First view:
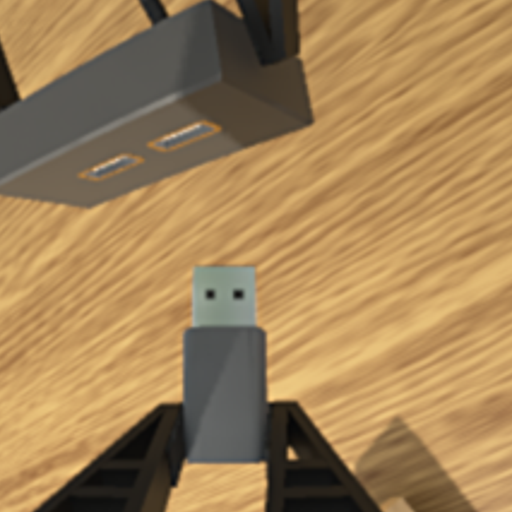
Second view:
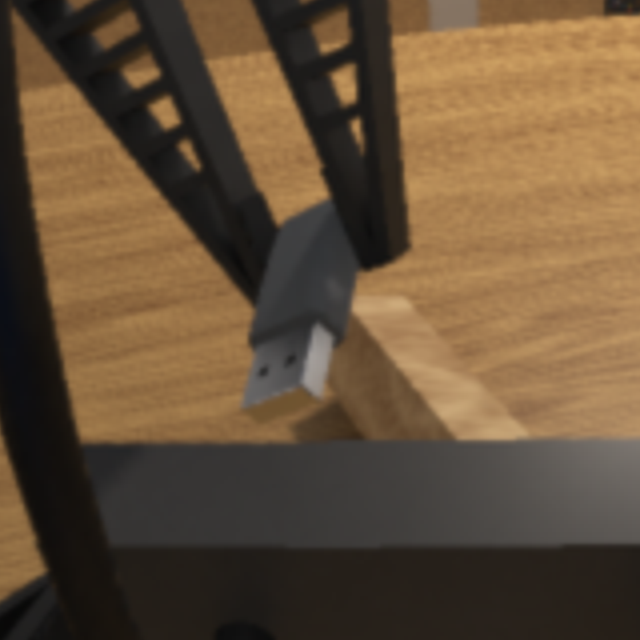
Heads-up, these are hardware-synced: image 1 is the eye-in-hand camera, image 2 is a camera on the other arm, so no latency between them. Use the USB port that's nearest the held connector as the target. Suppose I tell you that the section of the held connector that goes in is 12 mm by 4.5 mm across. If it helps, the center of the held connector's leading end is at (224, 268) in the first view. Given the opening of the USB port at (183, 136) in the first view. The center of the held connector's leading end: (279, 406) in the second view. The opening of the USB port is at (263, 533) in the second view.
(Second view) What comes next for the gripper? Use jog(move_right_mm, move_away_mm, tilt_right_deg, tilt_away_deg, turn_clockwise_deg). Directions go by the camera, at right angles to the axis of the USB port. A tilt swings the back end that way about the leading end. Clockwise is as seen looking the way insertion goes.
jog(1.0, -4.4, -1, 11, -32)
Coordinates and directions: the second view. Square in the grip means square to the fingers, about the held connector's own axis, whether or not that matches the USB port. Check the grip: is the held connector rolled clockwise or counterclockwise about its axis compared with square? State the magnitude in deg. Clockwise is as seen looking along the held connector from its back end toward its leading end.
5 degrees clockwise
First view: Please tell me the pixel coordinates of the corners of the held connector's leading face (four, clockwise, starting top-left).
(192, 265), (255, 265), (255, 271), (194, 271)
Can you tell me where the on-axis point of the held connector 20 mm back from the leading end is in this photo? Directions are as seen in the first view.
(225, 372)
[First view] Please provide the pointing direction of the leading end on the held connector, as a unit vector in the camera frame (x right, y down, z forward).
[-0.03, -0.98, 0.21]
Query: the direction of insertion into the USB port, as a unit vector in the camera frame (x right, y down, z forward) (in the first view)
[-0.18, -0.98, 0.08]
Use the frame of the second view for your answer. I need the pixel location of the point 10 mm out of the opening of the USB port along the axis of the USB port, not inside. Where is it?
(274, 474)
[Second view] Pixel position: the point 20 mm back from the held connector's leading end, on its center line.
(304, 301)
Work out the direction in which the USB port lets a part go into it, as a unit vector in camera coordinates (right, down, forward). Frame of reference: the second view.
[0.02, 0.67, -0.74]
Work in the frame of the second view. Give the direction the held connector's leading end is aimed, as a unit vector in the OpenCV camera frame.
[-0.05, 0.79, -0.61]
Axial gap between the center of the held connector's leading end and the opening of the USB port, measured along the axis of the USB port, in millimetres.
27.2 mm
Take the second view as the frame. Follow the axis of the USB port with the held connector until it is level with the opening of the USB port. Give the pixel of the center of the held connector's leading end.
(251, 554)
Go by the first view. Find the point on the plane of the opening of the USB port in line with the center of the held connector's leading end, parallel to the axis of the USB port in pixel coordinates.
(203, 137)
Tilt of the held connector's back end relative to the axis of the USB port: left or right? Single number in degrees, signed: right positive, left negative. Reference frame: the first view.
-9
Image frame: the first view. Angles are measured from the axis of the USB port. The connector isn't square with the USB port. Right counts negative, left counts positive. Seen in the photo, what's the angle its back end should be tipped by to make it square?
-9°
